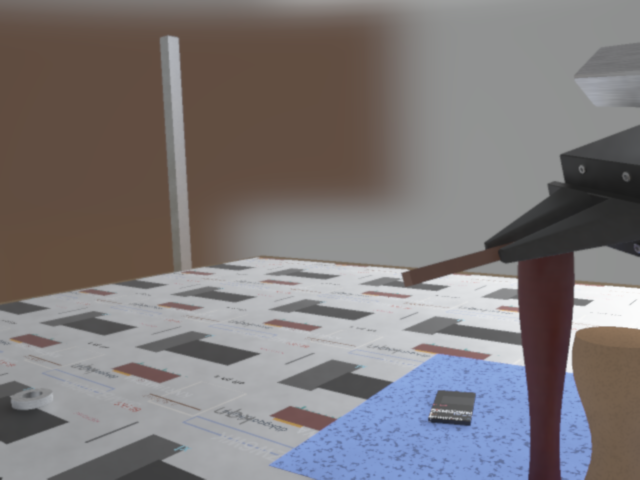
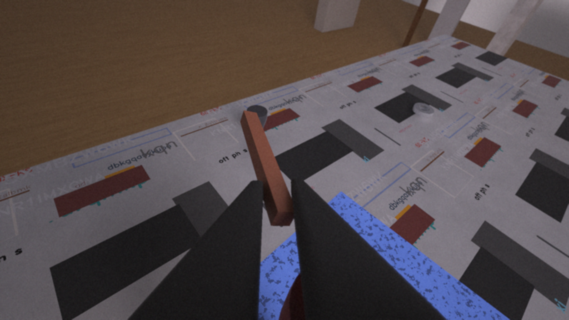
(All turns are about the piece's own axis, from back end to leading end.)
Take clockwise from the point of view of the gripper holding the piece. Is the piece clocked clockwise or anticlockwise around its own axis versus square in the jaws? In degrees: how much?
21.8 degrees clockwise
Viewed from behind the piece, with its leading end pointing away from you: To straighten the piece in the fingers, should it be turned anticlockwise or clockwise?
Anticlockwise
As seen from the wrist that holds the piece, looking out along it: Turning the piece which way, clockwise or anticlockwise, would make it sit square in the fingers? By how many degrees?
21.8 degrees anticlockwise
